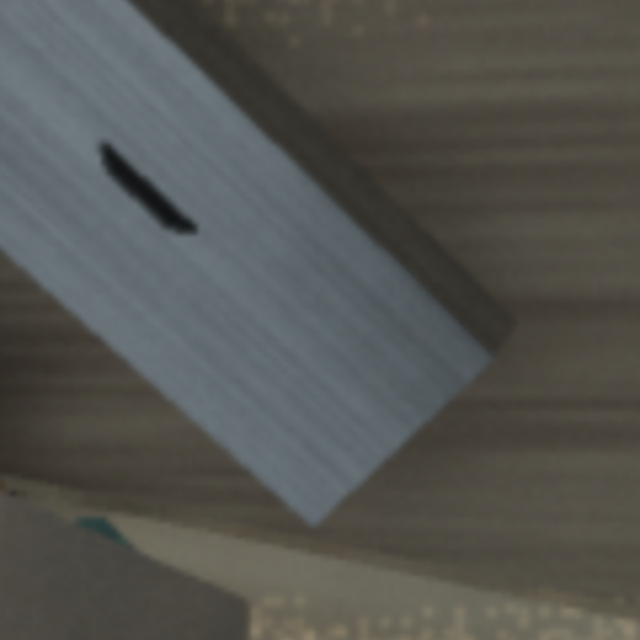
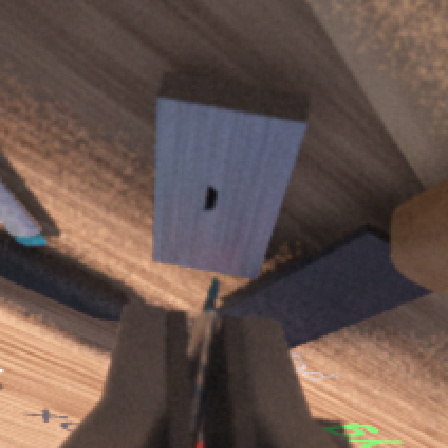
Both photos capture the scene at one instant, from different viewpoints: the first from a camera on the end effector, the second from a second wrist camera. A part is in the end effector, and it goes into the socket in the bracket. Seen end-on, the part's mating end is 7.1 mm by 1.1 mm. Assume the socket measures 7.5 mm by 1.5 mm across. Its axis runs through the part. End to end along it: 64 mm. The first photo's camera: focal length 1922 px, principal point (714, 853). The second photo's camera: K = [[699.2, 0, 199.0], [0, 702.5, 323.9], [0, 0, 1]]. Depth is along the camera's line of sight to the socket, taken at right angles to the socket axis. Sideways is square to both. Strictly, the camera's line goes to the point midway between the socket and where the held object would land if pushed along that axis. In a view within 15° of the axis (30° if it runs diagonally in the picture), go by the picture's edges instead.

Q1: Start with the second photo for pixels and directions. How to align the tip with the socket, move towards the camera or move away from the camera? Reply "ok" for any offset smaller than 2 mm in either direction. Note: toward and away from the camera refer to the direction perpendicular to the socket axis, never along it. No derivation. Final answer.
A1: Away
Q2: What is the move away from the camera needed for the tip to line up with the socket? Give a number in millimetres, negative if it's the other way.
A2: 13.7
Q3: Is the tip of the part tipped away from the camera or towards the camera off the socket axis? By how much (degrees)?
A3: Towards, 3°
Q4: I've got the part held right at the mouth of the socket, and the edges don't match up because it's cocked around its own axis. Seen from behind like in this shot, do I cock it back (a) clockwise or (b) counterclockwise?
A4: b
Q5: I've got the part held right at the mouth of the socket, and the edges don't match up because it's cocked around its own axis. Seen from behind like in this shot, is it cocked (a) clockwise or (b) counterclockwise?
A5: a
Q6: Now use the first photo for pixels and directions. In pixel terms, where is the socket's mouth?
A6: (144, 193)
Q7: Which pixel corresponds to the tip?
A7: (132, 551)
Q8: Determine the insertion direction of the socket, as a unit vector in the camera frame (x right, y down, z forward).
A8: [0.24, -0.66, 0.71]
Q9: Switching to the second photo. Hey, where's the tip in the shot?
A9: (213, 284)
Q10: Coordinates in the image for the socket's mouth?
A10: (211, 199)
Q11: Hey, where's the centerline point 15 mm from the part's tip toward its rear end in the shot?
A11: (196, 385)
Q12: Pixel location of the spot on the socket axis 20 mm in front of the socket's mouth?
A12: (192, 302)
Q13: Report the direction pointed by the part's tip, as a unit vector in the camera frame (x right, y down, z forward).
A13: [0.16, -0.92, 0.36]
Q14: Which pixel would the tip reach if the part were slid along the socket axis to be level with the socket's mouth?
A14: (235, 153)
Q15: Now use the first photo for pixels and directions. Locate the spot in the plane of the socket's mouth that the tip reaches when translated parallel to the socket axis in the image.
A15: (283, 365)
